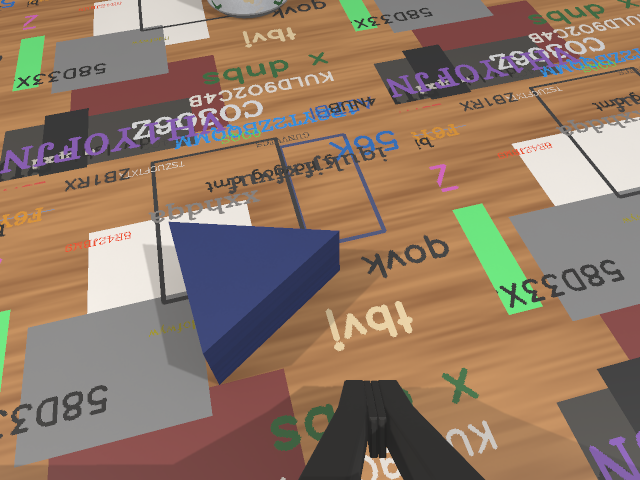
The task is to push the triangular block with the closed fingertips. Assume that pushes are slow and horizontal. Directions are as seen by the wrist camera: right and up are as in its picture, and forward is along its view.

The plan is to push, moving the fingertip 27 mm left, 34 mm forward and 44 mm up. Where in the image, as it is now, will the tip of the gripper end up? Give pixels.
(286, 245)

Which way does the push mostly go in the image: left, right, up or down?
up

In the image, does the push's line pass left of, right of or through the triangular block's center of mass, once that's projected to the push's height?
Right of it

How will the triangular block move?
It slides, and turns counterclockwise by about 40° (seen from above).

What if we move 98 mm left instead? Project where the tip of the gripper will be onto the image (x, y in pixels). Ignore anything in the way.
(35, 397)

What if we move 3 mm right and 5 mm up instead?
(381, 380)
